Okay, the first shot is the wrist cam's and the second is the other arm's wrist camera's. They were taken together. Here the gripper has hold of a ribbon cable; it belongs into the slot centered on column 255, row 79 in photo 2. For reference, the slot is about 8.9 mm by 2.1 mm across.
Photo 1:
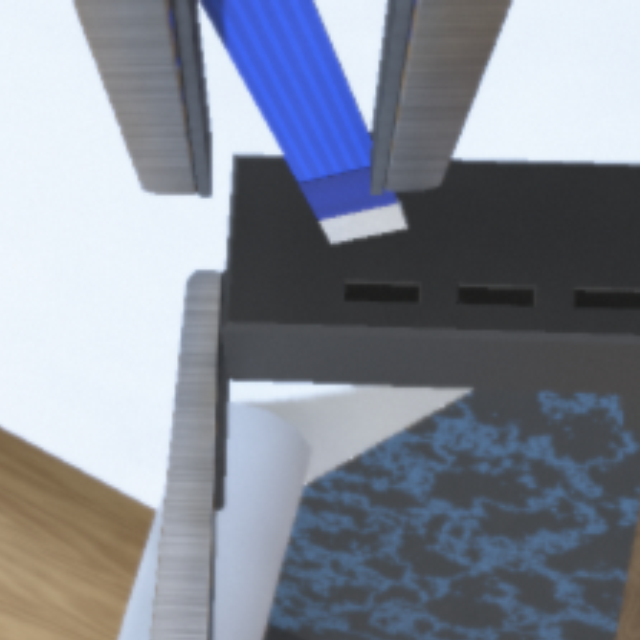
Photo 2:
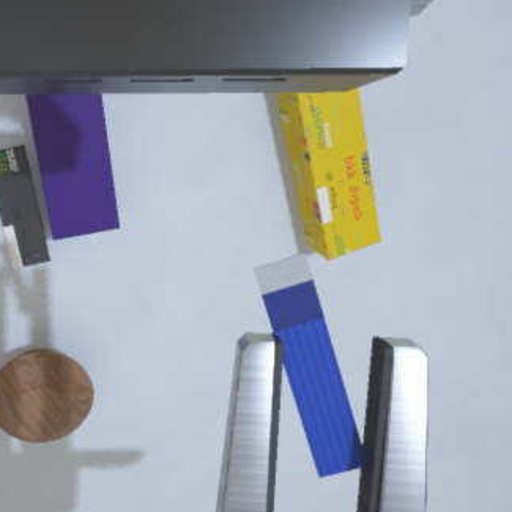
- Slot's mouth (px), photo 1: (382, 291)
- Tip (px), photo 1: (368, 232)
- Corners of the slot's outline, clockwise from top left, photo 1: (345, 282), (419, 284), (418, 300), (344, 298)
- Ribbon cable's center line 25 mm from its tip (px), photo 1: (281, 53)
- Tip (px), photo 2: (279, 260)
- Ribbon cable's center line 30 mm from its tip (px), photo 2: (334, 443)
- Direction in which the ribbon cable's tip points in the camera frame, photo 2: [-0.34, -0.93, -0.17]
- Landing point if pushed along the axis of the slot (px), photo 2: (289, 72)
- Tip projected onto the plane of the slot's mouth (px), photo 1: (352, 348)
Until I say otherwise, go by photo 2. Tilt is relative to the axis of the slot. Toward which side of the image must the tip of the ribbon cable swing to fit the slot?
Right
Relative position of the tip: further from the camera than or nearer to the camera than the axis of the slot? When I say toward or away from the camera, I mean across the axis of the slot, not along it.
Nearer
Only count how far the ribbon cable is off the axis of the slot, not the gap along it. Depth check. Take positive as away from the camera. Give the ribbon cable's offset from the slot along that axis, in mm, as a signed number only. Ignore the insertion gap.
-6.6
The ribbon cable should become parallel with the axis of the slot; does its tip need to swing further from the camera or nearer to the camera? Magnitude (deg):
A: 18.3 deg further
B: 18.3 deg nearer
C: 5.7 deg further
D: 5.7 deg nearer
C
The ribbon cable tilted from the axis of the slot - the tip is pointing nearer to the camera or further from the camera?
Nearer
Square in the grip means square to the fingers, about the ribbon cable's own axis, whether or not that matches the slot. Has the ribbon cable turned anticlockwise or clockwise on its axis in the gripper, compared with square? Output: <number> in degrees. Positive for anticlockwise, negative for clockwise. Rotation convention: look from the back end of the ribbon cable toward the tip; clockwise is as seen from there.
-0.5
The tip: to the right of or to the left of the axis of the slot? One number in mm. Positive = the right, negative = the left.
4.6
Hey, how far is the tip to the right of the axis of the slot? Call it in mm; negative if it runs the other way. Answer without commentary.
4.6
